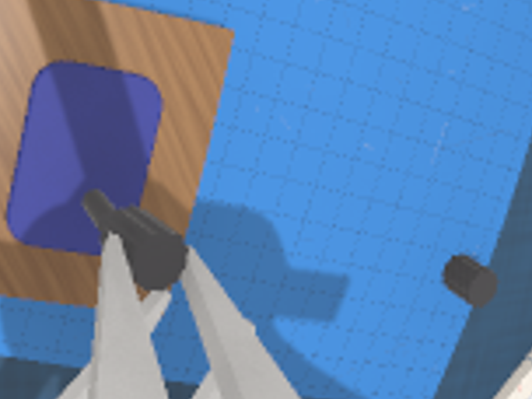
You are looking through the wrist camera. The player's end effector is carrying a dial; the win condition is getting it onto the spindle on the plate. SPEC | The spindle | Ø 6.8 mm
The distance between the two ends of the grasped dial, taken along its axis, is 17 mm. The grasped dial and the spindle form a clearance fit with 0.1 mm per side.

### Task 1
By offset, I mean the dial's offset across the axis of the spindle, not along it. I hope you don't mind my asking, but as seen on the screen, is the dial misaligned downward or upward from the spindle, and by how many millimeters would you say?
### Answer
Upward, 3 mm

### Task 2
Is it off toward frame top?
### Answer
Yes

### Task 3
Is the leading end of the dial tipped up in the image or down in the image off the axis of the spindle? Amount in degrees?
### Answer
1° up

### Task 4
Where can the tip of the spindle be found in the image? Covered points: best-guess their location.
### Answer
(112, 226)

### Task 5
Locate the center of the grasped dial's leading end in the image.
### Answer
(127, 234)

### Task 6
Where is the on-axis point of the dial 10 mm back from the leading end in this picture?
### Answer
(146, 250)

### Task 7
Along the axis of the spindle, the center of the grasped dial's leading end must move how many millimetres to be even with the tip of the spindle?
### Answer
15 mm

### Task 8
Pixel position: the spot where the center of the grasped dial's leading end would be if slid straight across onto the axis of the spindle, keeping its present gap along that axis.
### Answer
(127, 247)

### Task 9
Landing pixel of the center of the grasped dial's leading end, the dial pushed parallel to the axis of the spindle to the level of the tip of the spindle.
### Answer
(111, 213)

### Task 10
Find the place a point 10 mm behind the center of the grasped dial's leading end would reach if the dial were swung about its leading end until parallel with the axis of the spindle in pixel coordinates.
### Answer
(138, 249)
